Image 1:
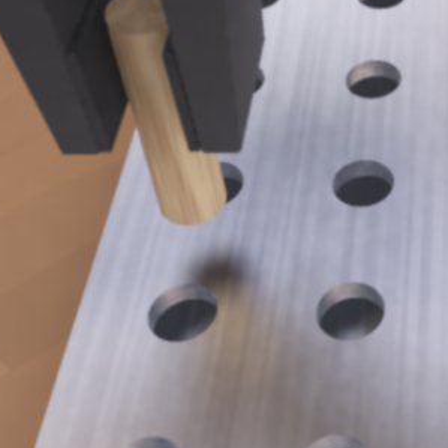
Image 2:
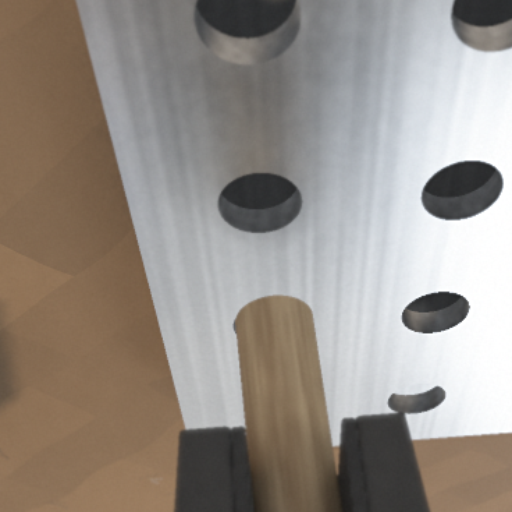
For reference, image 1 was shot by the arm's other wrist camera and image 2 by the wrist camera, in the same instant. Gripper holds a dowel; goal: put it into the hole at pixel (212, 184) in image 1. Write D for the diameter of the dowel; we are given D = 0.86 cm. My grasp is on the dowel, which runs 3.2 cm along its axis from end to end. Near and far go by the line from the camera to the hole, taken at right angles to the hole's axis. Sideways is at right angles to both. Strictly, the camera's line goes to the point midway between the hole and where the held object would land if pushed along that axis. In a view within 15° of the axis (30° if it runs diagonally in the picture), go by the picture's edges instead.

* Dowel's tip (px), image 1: (192, 200)
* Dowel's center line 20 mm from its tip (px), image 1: (164, 88)
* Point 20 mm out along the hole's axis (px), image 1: (184, 82)
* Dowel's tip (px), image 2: (274, 320)
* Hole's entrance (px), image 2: (260, 204)
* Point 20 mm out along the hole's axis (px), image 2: (274, 364)
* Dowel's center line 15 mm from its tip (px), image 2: (288, 438)
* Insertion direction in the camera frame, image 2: [-0.10, -0.88, 0.47]
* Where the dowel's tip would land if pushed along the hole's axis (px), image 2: (269, 263)
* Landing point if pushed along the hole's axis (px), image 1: (204, 237)

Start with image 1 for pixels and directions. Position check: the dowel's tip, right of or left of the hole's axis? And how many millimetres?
3.1 mm left

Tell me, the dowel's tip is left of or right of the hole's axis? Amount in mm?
3.1 mm left

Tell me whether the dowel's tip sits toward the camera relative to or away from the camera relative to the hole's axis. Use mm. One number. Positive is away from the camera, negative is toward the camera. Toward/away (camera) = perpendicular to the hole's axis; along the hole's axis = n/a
-9.1

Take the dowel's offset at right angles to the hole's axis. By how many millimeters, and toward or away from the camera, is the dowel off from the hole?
9.1 mm toward the camera.

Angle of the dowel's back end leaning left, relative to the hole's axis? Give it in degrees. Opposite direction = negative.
-1.8

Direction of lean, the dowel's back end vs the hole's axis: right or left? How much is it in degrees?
1.8° right
